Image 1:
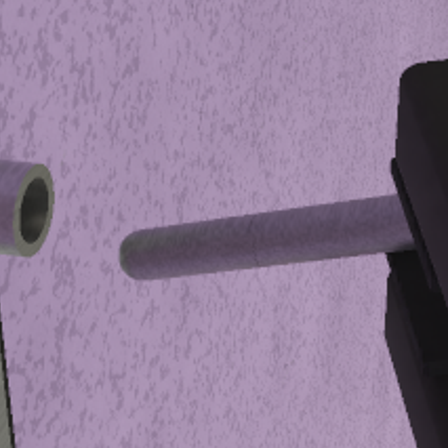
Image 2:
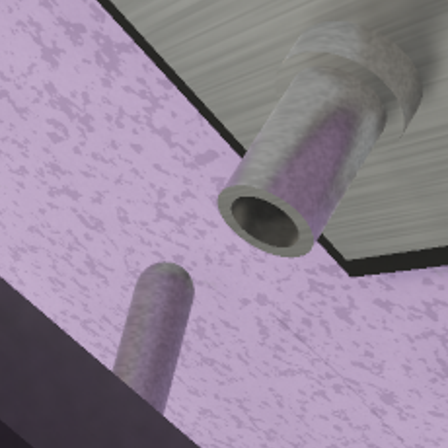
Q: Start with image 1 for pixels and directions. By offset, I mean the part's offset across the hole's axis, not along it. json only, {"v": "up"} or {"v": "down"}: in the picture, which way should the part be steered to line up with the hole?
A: {"v": "up"}
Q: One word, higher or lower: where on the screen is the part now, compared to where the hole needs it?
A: lower
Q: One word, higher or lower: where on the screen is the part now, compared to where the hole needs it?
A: lower
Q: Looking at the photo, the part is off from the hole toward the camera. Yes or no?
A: No
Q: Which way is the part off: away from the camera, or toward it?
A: away
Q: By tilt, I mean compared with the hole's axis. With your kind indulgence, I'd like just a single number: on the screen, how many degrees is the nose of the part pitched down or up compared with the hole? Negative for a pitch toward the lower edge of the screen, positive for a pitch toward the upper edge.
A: -13°
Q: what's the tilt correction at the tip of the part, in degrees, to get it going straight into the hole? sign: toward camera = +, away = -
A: +12°
